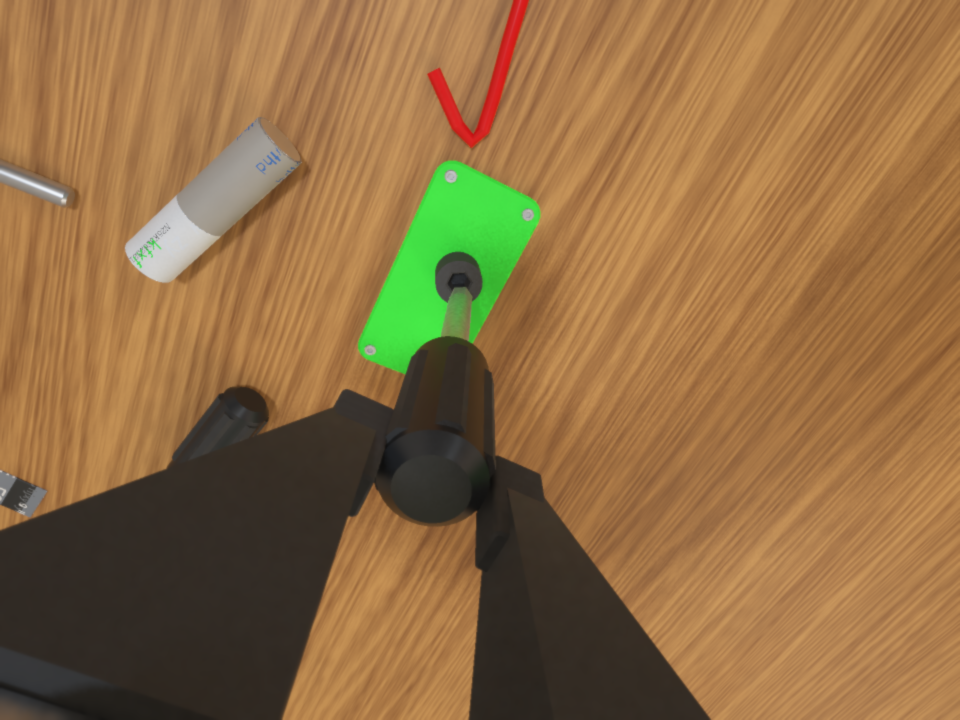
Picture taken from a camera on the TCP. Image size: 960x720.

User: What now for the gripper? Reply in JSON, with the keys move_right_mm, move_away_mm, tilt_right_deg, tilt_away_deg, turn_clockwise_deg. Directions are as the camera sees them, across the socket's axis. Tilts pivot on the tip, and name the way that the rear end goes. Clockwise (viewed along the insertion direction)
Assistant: {"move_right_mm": 0.0, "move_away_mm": -1.5, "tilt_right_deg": 5, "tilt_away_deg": 7, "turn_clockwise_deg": 0}
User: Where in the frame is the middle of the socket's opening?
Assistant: (459, 283)
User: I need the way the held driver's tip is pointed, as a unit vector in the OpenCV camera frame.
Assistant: [0.01, -0.37, 0.93]
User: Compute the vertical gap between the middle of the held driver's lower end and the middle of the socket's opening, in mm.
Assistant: 9 mm
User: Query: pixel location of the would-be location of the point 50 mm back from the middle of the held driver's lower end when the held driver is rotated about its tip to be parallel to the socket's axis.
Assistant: (470, 364)
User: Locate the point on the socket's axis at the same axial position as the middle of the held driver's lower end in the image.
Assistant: (460, 292)
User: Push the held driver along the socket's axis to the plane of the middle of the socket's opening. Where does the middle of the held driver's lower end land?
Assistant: (459, 287)
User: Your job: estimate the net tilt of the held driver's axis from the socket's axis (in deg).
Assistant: 8°
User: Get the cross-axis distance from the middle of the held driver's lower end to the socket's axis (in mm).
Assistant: 1 mm
